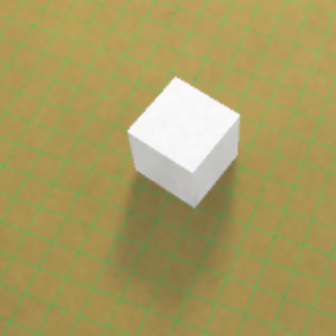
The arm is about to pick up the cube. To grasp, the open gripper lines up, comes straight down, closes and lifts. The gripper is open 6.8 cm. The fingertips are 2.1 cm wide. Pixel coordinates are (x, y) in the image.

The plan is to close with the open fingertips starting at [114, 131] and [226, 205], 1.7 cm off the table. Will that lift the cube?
Yes.
